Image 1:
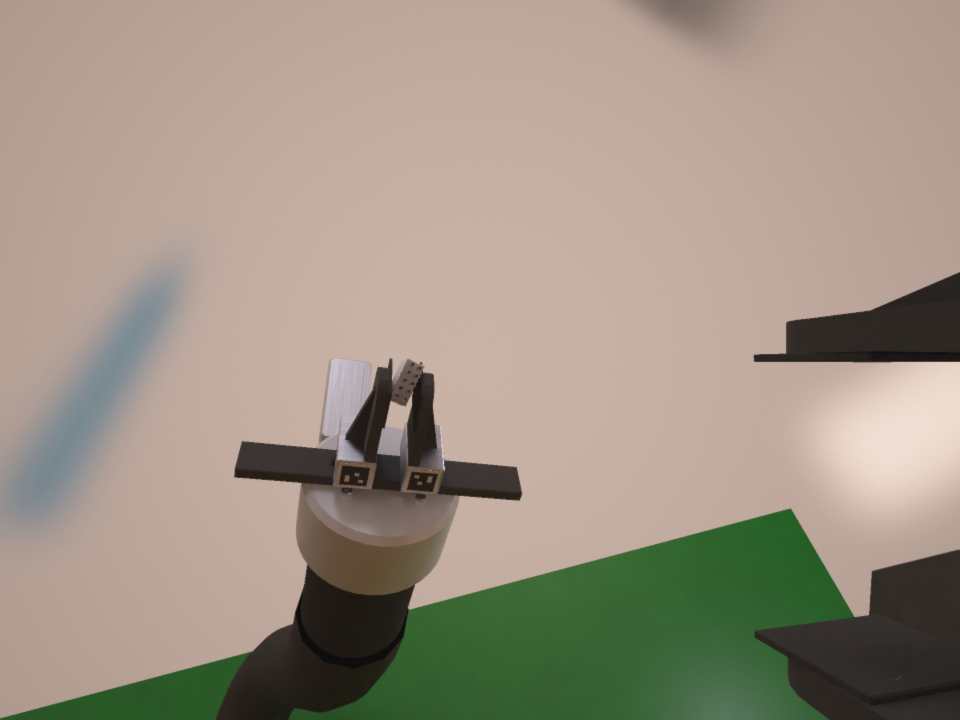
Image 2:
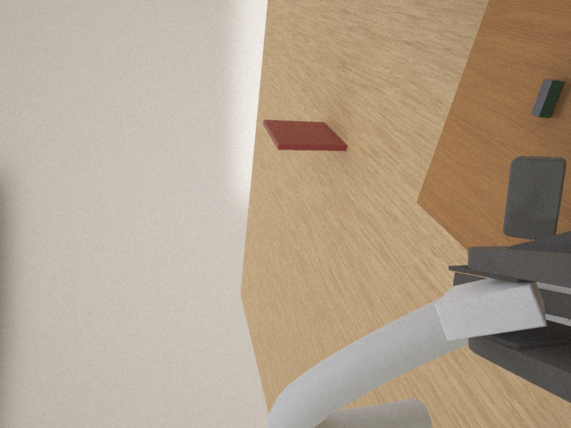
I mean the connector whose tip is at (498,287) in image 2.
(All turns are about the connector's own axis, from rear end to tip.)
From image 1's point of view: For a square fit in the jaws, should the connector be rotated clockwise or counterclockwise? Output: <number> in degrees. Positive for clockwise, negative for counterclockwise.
-19
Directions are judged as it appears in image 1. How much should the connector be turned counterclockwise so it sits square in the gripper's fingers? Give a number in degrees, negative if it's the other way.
+19
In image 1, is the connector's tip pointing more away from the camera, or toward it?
toward
